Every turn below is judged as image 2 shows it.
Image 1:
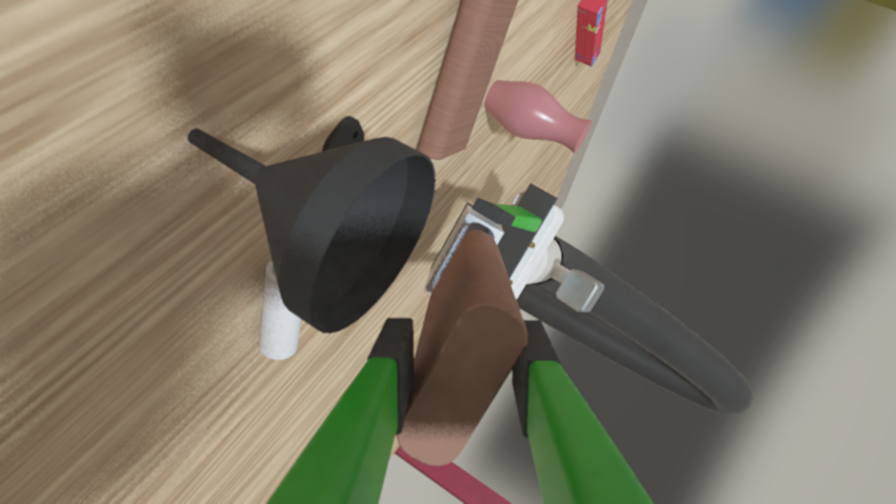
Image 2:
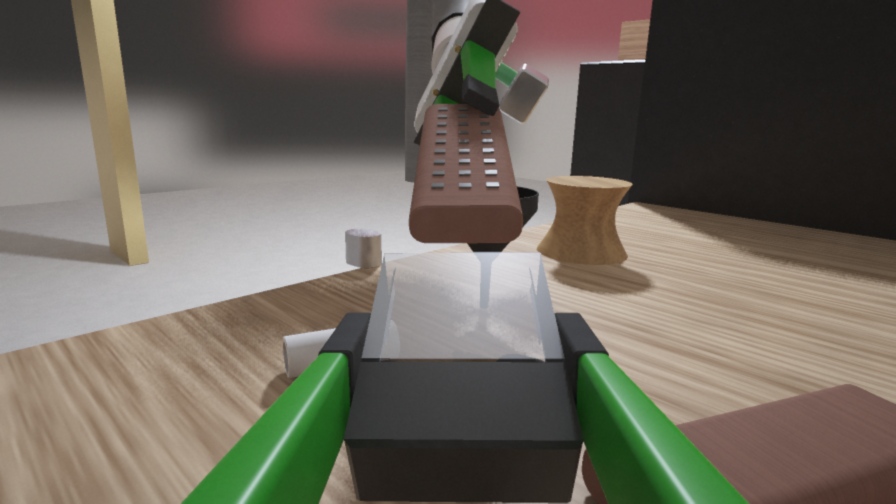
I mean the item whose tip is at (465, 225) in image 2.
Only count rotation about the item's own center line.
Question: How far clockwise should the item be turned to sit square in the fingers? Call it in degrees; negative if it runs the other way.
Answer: 28.6

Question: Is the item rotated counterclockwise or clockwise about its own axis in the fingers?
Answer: counterclockwise
